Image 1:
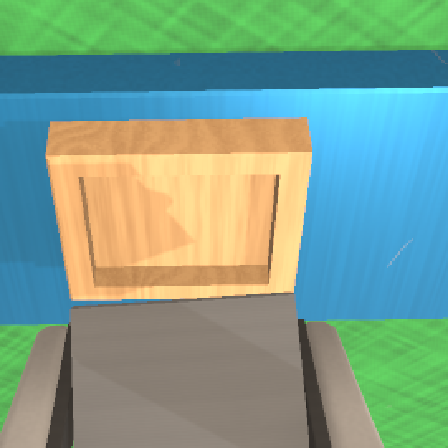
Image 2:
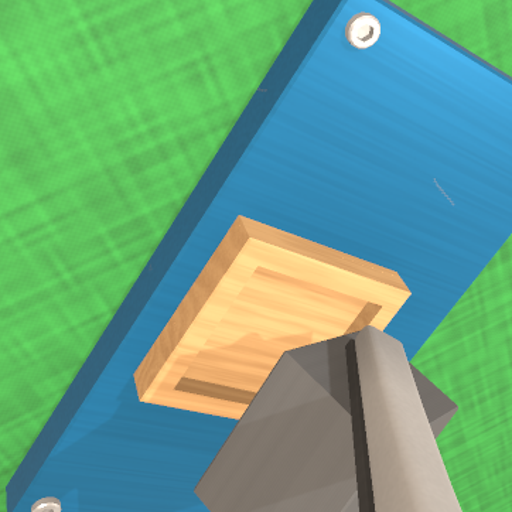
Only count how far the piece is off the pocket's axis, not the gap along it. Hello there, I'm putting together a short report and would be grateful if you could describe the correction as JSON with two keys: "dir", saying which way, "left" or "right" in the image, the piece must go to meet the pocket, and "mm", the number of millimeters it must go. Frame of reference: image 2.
{"dir": "right", "mm": 3.0}
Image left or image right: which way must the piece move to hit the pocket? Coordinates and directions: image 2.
Image right
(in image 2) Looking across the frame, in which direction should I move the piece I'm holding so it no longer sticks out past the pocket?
To the right.
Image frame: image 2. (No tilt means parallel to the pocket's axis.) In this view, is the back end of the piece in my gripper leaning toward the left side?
No
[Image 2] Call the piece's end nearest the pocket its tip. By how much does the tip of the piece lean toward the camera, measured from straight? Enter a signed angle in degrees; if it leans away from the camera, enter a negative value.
21°
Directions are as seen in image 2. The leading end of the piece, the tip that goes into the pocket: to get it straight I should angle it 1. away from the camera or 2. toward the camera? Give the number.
1
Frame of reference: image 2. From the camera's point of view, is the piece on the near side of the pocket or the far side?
The near side.
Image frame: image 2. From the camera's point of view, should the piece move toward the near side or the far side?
Toward the far side.
